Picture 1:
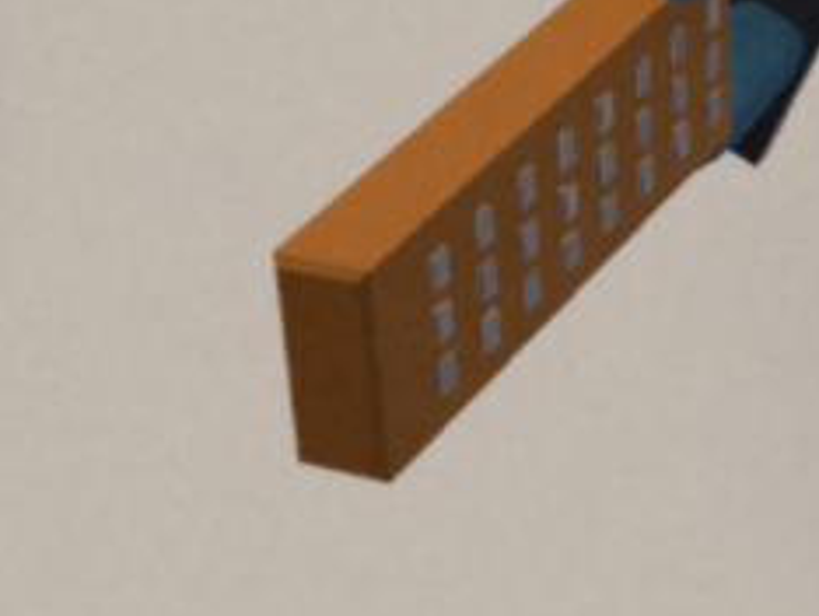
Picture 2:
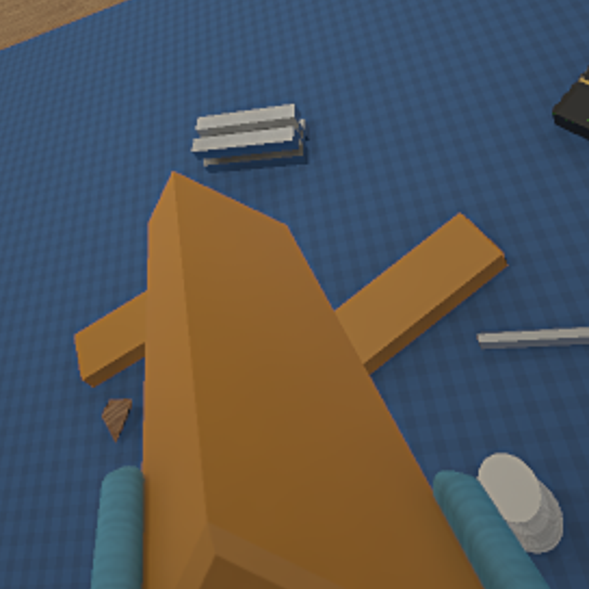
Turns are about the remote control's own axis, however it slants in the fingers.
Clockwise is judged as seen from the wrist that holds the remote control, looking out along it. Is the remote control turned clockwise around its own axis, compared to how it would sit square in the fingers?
Yes

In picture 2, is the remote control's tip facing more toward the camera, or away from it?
Away
